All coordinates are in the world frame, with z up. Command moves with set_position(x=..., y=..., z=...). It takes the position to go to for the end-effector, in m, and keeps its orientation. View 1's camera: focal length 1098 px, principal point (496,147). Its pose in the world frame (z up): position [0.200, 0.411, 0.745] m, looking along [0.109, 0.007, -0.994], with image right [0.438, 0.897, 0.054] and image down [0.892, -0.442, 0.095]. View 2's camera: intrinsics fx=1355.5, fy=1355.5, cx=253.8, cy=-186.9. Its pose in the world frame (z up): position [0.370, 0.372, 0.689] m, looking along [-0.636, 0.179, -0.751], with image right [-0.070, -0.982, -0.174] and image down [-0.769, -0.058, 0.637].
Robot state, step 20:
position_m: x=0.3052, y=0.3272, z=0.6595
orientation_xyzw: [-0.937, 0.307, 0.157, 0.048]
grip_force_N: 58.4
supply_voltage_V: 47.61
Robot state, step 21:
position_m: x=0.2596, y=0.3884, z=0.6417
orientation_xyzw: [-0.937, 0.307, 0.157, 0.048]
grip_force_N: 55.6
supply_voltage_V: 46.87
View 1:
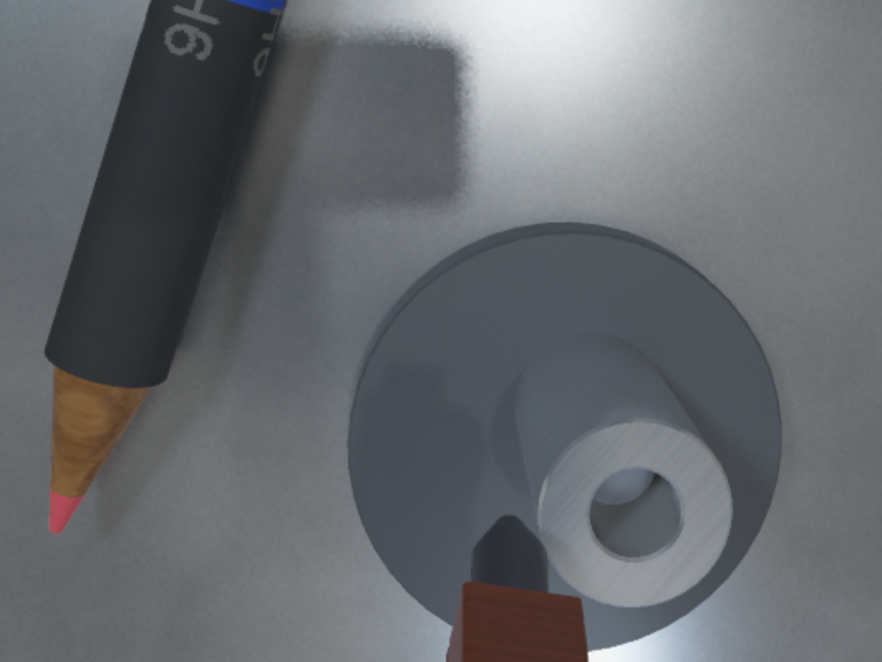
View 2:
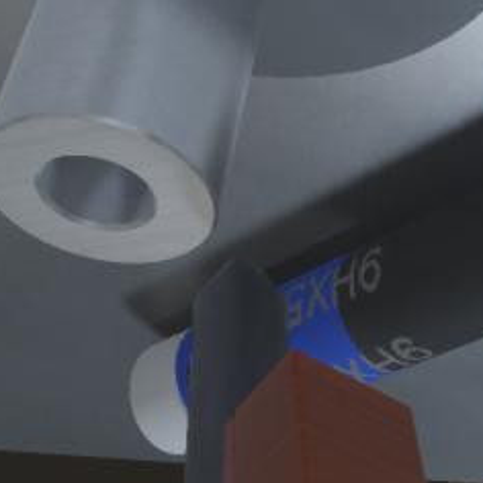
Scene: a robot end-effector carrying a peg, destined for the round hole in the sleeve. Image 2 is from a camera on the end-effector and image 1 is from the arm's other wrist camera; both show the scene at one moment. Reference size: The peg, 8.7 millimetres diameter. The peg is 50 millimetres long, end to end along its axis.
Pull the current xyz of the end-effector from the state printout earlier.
x=0.2596, y=0.3884, z=0.6417
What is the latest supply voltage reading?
46.87 V
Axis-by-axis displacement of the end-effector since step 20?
x=-0.0456, y=0.0612, z=-0.0178
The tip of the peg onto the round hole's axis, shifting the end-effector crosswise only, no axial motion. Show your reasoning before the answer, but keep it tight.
Now at x=0.2596, y=0.3884, z=0.6417
Move by x=0.0068, y=0.0140, z=0.0000
x: 0.2596 + 0.0068 = 0.2664
y: 0.3884 + 0.0140 = 0.4024
z: 0.6417 + 0.0000 = 0.6417
Final answer: set_position(x=0.2664, y=0.4024, z=0.6417)
